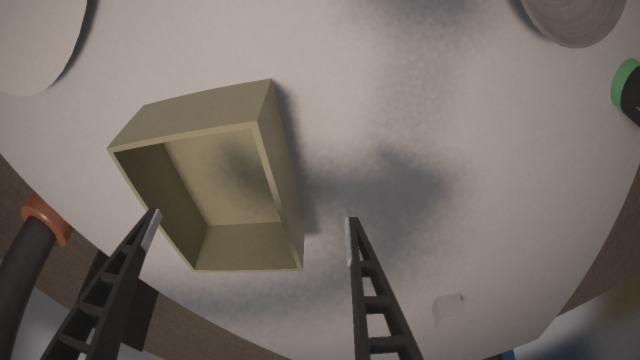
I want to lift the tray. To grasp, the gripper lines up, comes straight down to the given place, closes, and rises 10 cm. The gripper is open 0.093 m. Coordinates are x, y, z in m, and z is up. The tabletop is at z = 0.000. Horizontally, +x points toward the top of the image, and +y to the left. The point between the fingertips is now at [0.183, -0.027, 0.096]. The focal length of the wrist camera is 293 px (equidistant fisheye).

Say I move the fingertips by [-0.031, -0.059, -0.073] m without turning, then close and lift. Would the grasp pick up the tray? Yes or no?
No

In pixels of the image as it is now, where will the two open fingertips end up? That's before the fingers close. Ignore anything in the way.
[289, 166] and [414, 170]

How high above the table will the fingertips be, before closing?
0.022 m
